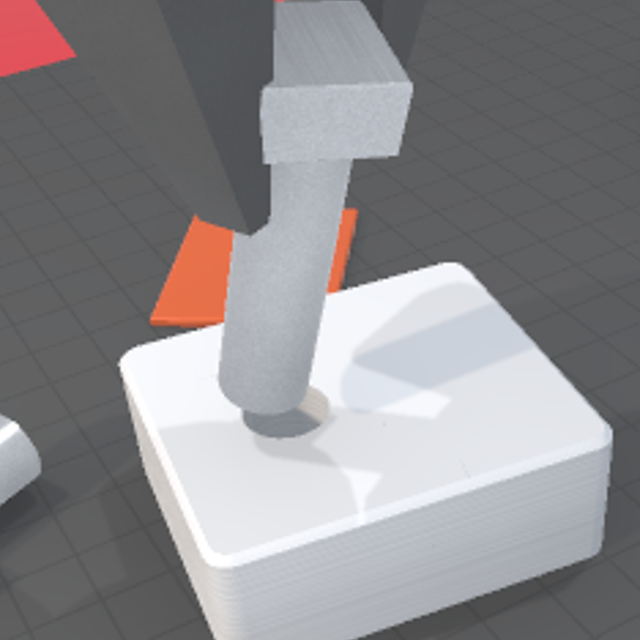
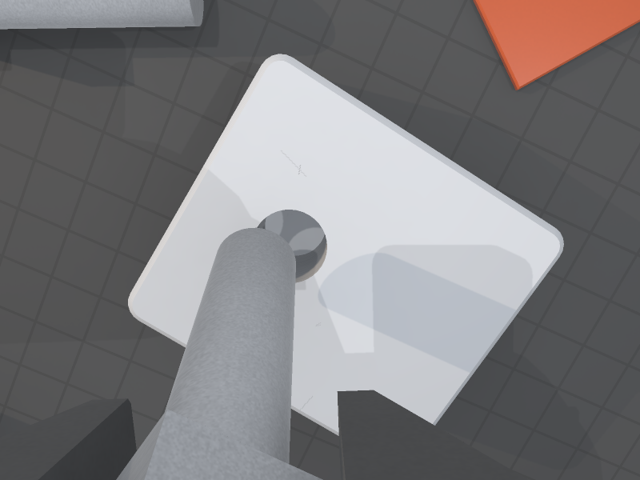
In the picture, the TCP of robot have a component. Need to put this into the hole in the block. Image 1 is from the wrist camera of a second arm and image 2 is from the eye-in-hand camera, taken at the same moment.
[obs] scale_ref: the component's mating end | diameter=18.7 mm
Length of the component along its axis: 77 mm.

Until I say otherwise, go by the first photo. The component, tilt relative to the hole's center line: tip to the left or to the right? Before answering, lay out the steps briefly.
Tip at (263, 381)
50 mm back along its center line: (293, 181)
If it were straight, that would be at (230, 157)
The difference has a component of 58.9 px to the right
At about 5.66 px/mm, that's 58.9 / 5.66 = 10.4 mm
Its back end leans asin(10.4 / 50) = 12° that way, so its tip points to the left
=> Left
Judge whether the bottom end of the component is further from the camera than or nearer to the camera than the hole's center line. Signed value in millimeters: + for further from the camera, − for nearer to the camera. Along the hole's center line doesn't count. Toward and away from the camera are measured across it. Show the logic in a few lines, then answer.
The first photo: tip at (263, 381), hole at (285, 409)
The second photo: tip at (255, 264), hole at (289, 246)
Let g be the gap along the axis, d the offset away from the first photo's camera, and s the offset to the right in the first photo
s ≈ -3.9 mm
In the first photo it looks 6.4 mm out along the axis: 0.79 g + 0.62 d + 0.01 s = 6.4
In the second photo it looks 6.0 mm out along the axis: 0.21 g - 0.85 d + 0.49 s = 6.0
Solving: g = 12.9 mm, d = -6.1 mm
=> -6.1
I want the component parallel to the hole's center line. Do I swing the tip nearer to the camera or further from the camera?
Nearer
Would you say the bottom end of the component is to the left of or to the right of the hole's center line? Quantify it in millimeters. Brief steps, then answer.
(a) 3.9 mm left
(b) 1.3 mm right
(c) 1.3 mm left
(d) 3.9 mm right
Tip at (263, 381), hole at (285, 409)
Gap along the axis ≈ 13.0 mm
Pushed straight in, it lands at (270, 429)
Its miss has a component of 18.2 px to the left
Scale that way ≈ 4.64 px/mm
Offset = 18.2 / 4.64 = 3.9 mm
=> a
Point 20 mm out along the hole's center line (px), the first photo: (275, 333)
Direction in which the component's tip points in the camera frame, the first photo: [-0.17, 0.62, 0.76]
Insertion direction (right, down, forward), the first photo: [0.06, 0.73, 0.68]
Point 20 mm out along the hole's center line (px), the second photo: (284, 265)
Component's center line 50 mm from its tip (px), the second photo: (226, 428)
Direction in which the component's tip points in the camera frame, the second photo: [-0.01, -0.45, 0.89]
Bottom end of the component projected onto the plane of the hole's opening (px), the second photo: (261, 252)
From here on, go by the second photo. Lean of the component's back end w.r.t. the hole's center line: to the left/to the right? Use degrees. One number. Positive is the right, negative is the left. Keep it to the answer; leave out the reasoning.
1
